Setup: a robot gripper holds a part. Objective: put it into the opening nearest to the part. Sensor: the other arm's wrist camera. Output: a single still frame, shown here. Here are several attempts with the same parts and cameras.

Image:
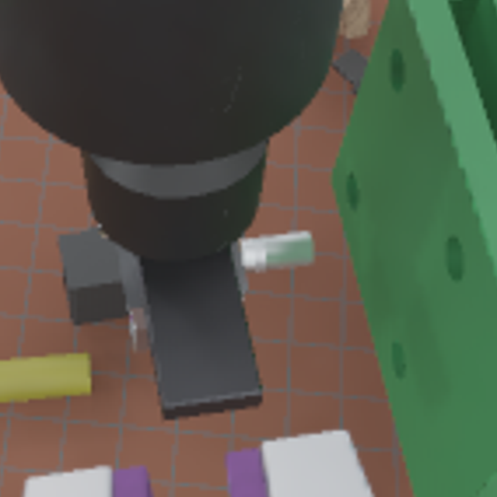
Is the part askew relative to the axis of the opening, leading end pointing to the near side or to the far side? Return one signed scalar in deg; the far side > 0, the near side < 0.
-2.1
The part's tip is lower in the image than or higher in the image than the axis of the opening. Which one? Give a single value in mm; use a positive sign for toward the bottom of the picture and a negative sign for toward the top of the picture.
11.0
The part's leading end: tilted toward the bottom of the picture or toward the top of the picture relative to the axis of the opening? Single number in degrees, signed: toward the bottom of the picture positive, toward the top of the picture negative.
-1.2
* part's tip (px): x=310, y=247
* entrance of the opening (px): x=352, y=192

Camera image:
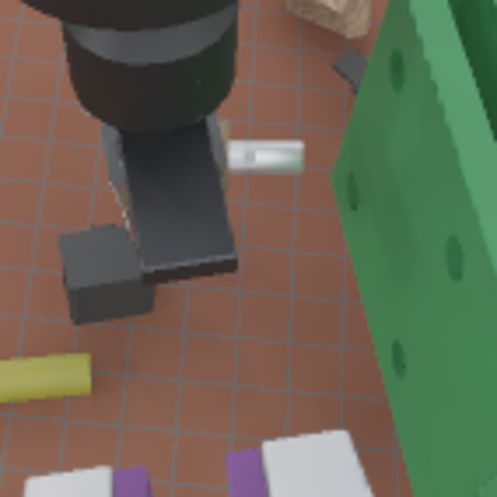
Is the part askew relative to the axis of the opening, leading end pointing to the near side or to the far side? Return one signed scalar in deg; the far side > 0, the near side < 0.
-8.9
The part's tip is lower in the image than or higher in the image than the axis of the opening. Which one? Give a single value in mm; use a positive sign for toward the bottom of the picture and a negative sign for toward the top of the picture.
-8.5
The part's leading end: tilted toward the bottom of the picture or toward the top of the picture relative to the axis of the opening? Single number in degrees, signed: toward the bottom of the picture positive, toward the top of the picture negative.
6.8
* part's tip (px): x=301, y=158
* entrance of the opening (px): x=352, y=192

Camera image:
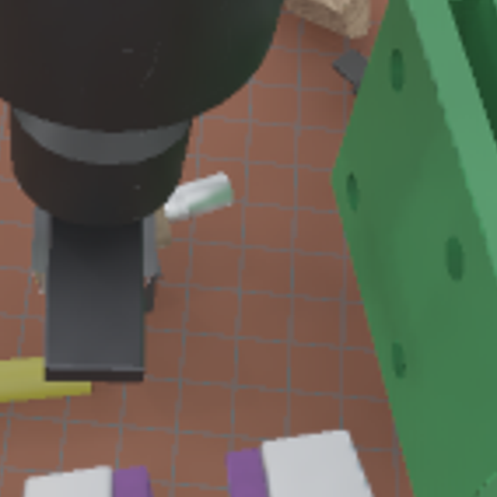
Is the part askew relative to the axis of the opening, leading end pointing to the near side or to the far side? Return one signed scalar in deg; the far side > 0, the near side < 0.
3.0
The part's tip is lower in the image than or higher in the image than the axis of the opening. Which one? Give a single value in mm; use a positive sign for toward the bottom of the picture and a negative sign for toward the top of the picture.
-3.6
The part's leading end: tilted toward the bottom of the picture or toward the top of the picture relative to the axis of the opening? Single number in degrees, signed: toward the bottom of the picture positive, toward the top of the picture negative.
-11.1
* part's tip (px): x=227, y=188
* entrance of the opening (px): x=352, y=192

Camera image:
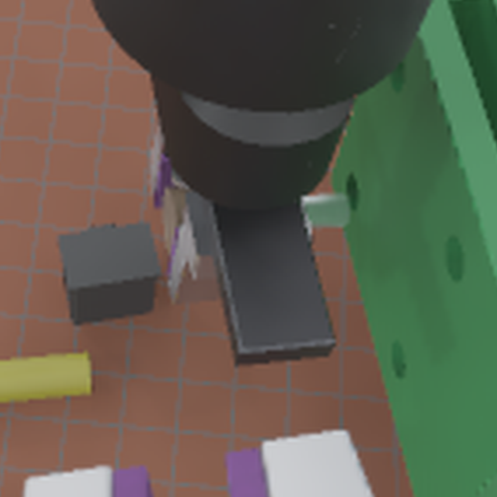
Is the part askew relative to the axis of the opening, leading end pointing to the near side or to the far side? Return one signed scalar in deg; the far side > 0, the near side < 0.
2.1
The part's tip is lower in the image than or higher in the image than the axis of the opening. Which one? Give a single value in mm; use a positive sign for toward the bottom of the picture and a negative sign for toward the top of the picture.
3.6
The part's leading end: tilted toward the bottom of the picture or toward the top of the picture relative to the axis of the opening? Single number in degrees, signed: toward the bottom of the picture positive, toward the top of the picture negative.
1.2
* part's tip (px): x=344, y=209
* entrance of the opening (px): x=352, y=192

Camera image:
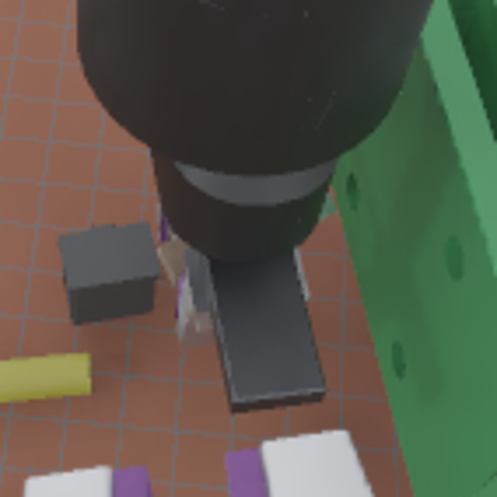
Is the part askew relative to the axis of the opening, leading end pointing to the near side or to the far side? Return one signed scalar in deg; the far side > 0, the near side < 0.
-1.0
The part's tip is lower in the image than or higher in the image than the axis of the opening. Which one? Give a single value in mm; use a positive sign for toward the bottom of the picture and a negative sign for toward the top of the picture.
0.8
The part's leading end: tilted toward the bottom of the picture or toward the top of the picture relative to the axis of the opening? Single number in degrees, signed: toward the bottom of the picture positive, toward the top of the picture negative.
-21.0
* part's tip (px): x=328, y=198
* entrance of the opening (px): x=352, y=192

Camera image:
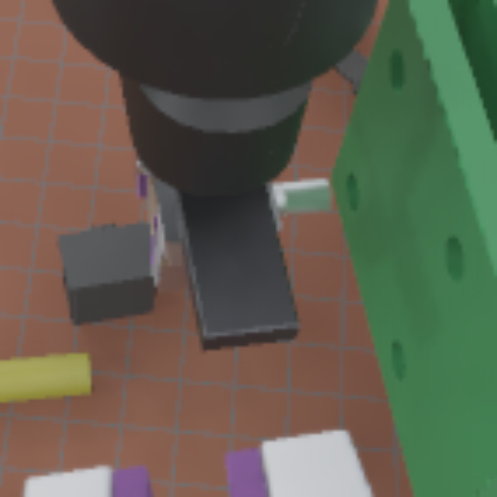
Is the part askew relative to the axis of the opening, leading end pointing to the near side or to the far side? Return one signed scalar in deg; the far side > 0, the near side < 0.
0.0
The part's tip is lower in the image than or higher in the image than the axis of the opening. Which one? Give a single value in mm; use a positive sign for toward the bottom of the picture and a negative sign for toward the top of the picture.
0.0
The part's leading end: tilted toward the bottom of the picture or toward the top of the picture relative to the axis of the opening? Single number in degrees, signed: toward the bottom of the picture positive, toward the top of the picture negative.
0.0
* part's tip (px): x=326, y=195
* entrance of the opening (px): x=352, y=192

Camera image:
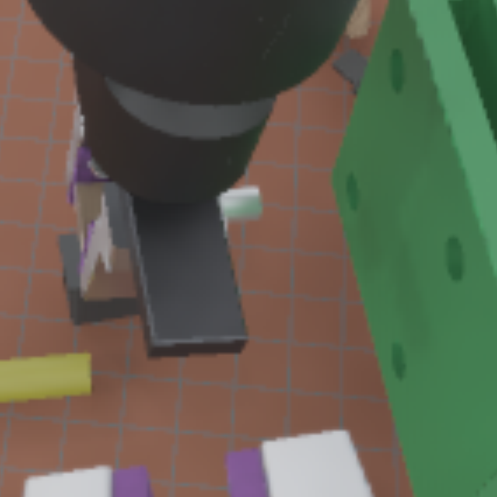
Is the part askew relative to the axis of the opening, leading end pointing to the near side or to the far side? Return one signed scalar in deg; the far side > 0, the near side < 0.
0.0
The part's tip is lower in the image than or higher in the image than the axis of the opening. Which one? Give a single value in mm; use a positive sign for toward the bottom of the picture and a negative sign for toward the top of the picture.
0.2
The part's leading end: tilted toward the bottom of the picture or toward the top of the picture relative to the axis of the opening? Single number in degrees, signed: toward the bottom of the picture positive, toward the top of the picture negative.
0.0
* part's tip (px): x=257, y=203
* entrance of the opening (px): x=352, y=192
